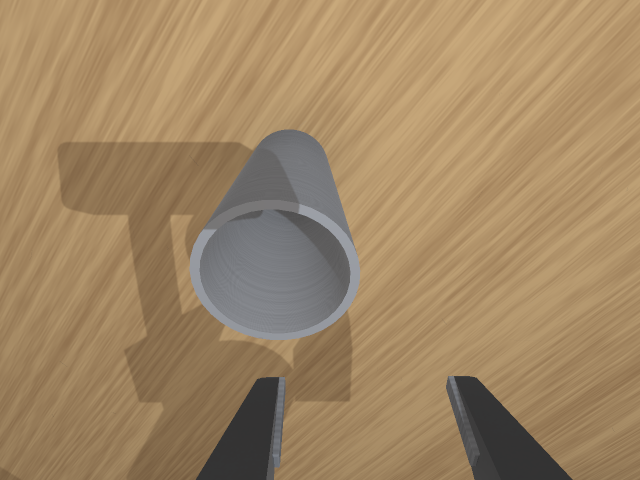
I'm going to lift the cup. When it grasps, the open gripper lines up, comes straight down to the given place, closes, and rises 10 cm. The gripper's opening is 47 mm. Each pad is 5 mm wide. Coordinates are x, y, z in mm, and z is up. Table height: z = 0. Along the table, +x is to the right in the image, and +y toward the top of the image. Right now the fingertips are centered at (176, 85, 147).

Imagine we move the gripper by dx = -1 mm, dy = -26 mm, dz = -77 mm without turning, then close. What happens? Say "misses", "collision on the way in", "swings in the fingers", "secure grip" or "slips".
collision on the way in

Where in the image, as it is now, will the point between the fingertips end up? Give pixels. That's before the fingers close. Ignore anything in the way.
(345, 291)
